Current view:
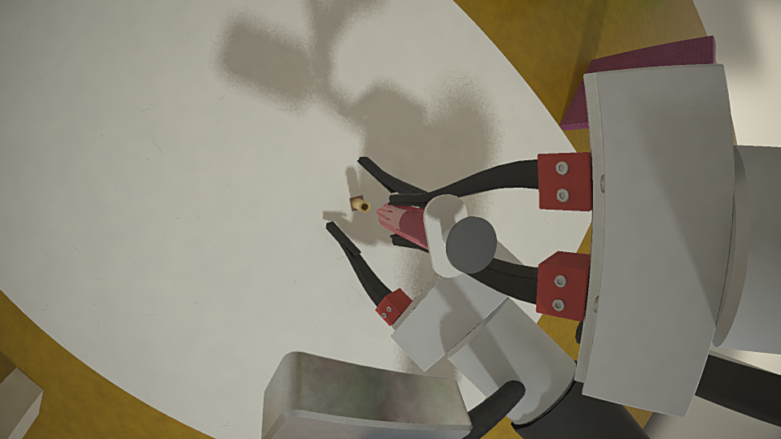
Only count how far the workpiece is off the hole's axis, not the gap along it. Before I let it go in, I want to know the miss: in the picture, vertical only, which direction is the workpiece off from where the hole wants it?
Up

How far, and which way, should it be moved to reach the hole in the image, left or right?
5.6 mm right
